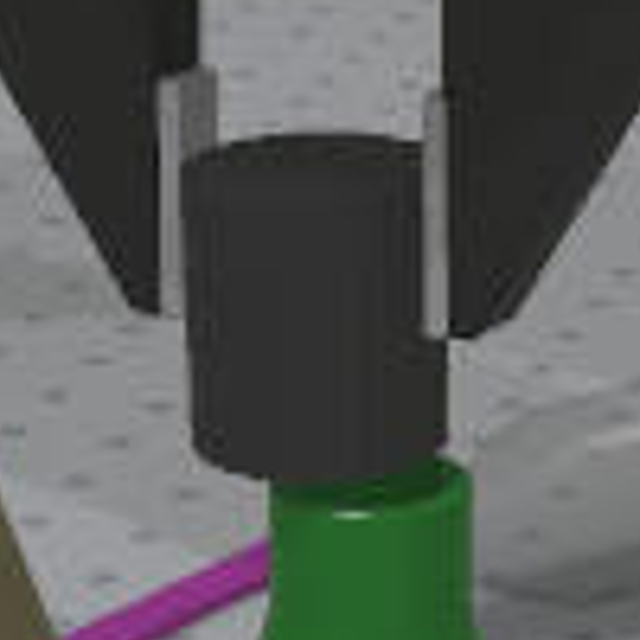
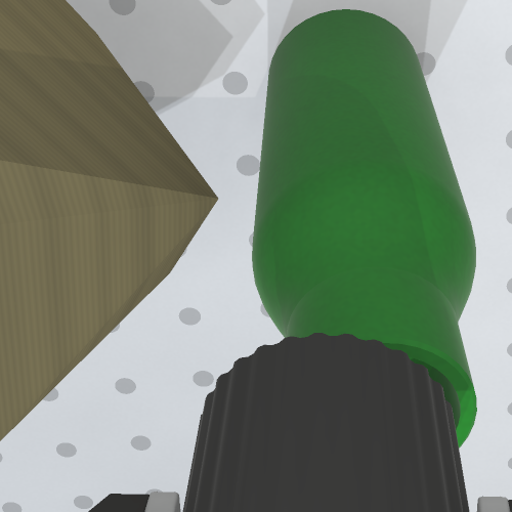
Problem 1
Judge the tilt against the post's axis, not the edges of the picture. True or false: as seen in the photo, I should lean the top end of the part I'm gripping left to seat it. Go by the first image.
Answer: False

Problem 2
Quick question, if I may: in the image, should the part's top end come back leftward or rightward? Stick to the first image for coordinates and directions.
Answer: It should come back 2° rightward.

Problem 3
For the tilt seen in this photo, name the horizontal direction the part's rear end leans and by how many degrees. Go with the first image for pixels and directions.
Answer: Left, 2°

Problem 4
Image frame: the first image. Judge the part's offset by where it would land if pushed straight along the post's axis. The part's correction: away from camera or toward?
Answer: Toward the camera.

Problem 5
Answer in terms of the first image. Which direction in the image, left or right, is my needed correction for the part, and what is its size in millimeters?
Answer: Right, 4.5 mm

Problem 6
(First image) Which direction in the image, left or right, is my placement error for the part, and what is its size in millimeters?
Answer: Left, 4.5 mm

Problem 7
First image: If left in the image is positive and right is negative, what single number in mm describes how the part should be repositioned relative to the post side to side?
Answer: -4.5 mm
